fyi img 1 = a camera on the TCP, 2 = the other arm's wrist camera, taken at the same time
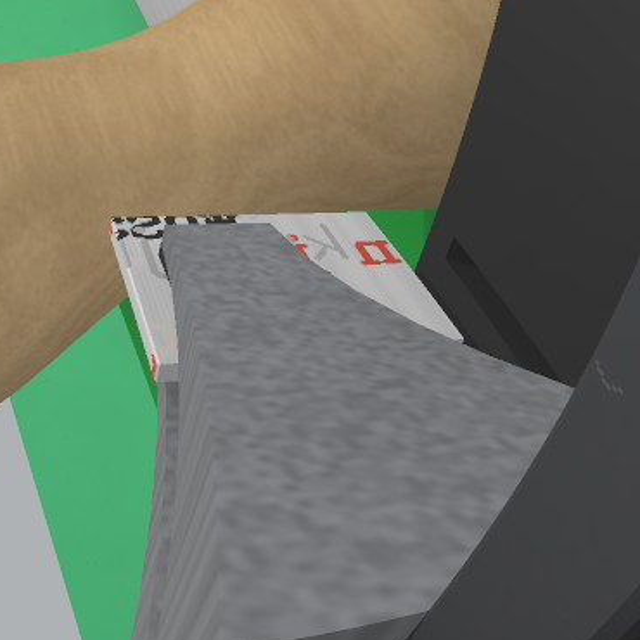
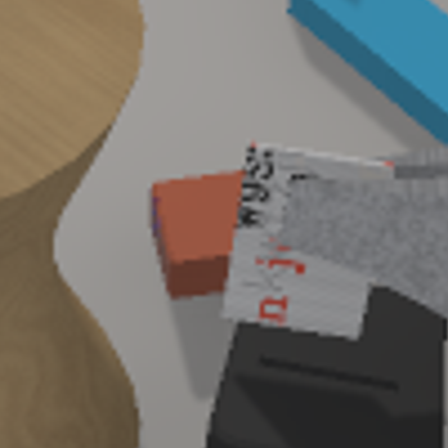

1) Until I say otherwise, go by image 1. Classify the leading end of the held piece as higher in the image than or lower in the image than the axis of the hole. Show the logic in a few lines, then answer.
Leading end at [409, 276], hole at [501, 318]
Gap along the axis ≈ 8.1 mm
Pushed straight in, it lands at [466, 273]
Its miss has a component of 48.3 px up in the image
Scale that way ≈ 9.21 px/mm
Offset = 48.3 / 9.21 = 5.2 mm
Final answer: higher

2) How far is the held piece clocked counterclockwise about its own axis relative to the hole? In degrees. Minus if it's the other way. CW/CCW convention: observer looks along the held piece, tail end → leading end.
3

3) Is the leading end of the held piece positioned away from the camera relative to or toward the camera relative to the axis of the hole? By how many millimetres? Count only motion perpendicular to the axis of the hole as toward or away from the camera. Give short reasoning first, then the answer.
Image 1: leading end at [409, 276], hole at [501, 318]
Image 2: leading end at [290, 325], hole at [328, 373]
Let g be the gap along the axis, d the offset away from image 1's camera, and s the offset downward in image 1
s ≈ -5.2 mm
In image 1 it looks 10.1 mm out along the axis: 0.76 g + 0.64 d + 0.02 s = 10.1
In image 2 it looks 6.9 mm out along the axis: 0.87 g - 0.34 d - 0.35 s = 6.9
Solving: g = 8.2 mm, d = 6.2 mm
Final answer: away, 6.2 mm

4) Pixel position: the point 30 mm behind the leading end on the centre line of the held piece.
[150, 289]

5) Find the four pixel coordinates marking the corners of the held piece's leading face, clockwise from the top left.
[366, 211], [465, 338], [458, 355], [362, 226]

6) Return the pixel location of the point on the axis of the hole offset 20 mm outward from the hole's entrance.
[346, 333]

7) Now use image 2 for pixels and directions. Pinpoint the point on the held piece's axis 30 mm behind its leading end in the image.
[319, 165]

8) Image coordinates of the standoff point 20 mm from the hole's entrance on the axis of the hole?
[349, 272]

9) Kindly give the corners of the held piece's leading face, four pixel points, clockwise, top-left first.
[222, 312], [358, 333], [358, 339], [221, 318]

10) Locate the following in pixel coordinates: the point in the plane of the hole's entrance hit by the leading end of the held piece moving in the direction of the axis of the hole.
[282, 366]
